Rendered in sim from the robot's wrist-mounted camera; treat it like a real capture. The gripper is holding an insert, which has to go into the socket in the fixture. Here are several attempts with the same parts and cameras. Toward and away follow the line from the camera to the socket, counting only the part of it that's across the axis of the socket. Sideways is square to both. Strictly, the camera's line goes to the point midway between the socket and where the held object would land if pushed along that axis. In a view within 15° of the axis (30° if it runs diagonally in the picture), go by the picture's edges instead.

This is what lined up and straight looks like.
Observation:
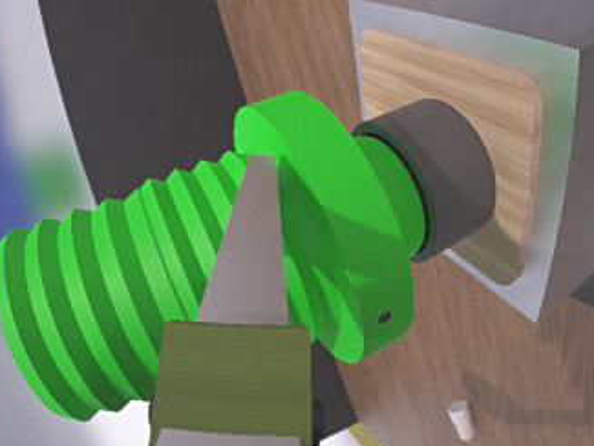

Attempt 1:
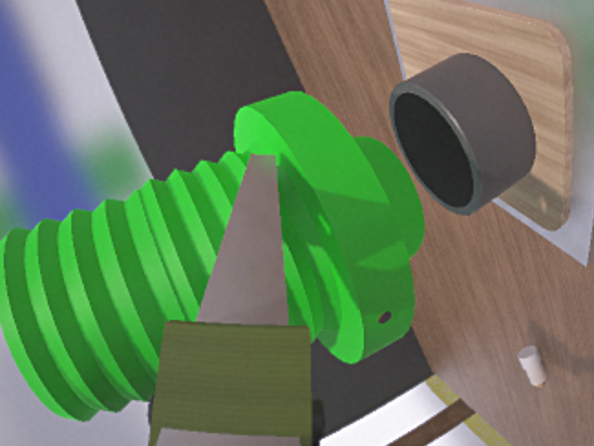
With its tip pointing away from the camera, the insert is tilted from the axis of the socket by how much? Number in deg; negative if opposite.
9
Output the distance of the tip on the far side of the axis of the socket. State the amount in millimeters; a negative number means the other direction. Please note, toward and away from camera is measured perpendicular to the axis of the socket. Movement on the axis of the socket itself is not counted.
1.9
